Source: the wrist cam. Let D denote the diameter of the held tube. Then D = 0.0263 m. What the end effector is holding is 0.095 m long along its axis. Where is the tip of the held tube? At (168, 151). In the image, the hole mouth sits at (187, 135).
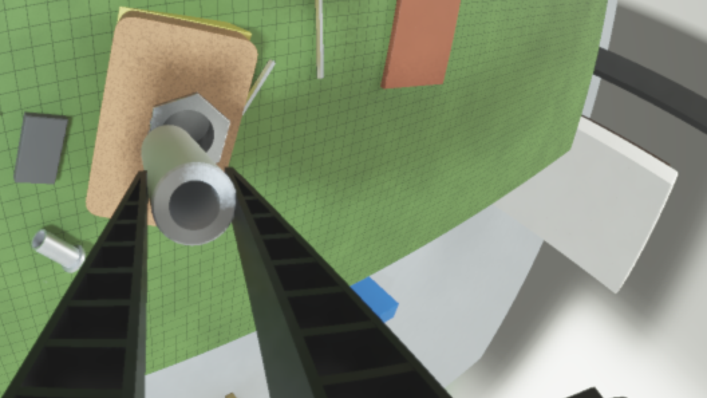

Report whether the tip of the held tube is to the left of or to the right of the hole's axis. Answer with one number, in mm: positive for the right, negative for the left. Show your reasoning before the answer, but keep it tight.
Tip at (168, 151), hole at (187, 135)
Gap along the axis ≈ 3.3 mm
Pushed straight in, it lands at (167, 149)
Its miss has a component of 21.2 px to the left
Scale that way ≈ 2.04 px/mm
Offset = 21.2 / 2.04 = 10.4 mm
Answer: -10.4
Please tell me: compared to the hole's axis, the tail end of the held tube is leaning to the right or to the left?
Right
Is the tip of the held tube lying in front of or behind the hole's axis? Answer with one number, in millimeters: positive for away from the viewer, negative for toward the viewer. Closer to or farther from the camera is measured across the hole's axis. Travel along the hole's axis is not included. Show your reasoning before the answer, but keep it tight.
Tip at (168, 151), hole at (187, 135)
Gap along the axis ≈ 3.3 mm
Pushed straight in, it lands at (167, 149)
Its miss has a component of 10.8 px away from the viewer
Scale that way ≈ 1.89 px/mm
Offset = 10.8 / 1.89 = 5.7 mm
Answer: 5.7
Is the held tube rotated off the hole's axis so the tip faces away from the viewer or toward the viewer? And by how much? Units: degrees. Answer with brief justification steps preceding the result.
Tip at (168, 151)
50 mm back along its center line: (179, 173)
If it were straight, that would be at (171, 202)
The difference has a component of 25.5 px toward the viewer
At about 2.27 px/mm, that's 25.5 / 2.27 = 11.2 mm
Its tail end leans asin(11.2 / 50) = 13° that way, so its tip points away from the viewer
Answer: Away, 13°
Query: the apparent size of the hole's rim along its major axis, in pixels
54 px
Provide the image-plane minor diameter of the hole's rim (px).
50 px
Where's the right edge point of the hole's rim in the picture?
(214, 132)
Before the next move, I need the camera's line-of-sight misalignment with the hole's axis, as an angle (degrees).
22°
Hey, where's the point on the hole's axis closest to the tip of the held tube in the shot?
(187, 138)
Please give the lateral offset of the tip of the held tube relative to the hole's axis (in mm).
11.9 mm
